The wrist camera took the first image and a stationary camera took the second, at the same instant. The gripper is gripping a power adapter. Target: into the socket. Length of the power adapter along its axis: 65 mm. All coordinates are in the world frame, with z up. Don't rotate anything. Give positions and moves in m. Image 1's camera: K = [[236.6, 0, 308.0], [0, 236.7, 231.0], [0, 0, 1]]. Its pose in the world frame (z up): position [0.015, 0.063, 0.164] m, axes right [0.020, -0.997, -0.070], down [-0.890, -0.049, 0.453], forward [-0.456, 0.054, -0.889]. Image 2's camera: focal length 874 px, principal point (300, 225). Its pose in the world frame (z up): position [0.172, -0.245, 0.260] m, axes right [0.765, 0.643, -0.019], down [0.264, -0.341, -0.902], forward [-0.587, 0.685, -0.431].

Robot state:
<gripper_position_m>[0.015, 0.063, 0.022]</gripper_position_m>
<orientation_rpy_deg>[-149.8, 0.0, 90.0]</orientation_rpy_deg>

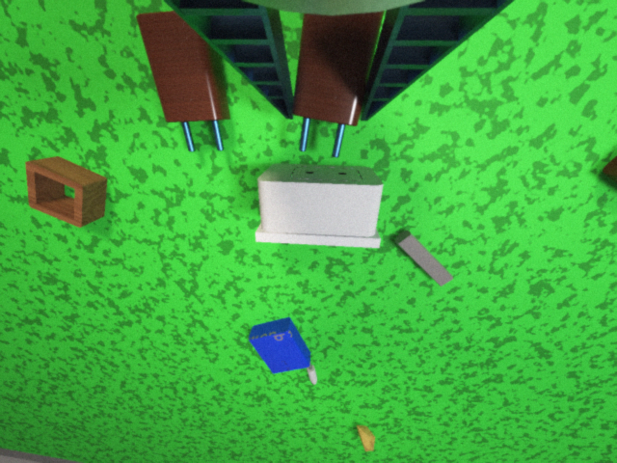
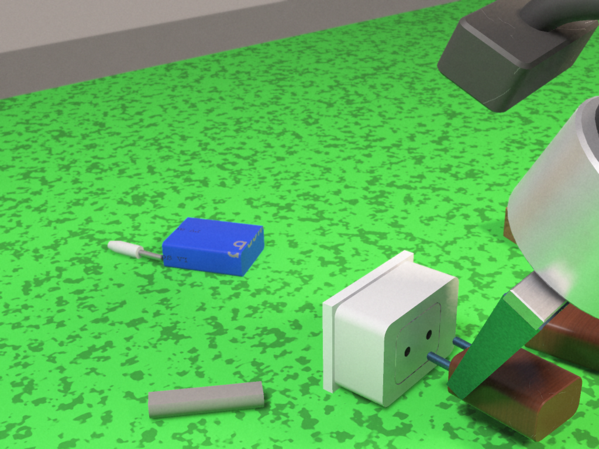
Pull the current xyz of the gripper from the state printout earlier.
[0.015, 0.063, 0.022]
